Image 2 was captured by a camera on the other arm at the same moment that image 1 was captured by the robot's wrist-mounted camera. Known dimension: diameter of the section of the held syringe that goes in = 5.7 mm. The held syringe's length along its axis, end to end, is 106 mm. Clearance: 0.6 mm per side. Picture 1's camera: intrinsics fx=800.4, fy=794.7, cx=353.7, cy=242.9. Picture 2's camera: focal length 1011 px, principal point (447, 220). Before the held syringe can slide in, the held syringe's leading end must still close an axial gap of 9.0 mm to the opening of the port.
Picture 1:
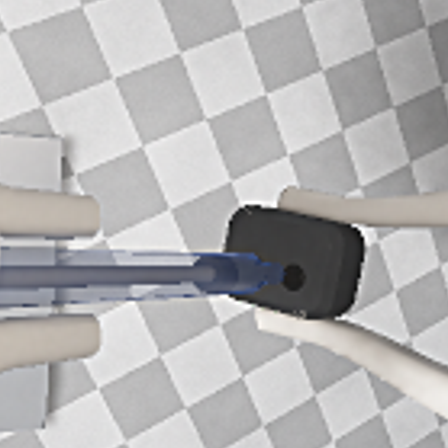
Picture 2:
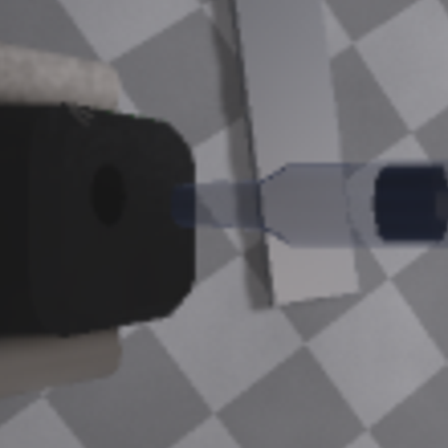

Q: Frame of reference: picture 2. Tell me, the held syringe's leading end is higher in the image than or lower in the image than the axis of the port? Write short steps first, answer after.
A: Leading end at (181, 204), port at (108, 194)
Gap along the axis ≈ 9.0 mm
Pushed straight in, it lands at (108, 205)
Its miss has a component of 10.5 px toward the bottom of the picture
Scale that way ≈ 8.76 px/mm
Offset = 10.5 / 8.76 = 1.2 mm
So: lower
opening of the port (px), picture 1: (293, 277)
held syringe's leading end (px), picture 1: (276, 273)
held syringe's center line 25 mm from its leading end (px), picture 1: (220, 274)
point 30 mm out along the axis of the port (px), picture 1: (227, 279)
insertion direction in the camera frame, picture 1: [0.41, 0.02, 0.91]
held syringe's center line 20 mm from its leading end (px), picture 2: (349, 204)
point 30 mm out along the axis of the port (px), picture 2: (359, 191)
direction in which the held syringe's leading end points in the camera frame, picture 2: [-0.97, 0.00, 0.25]
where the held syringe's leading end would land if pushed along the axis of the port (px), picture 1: (294, 272)
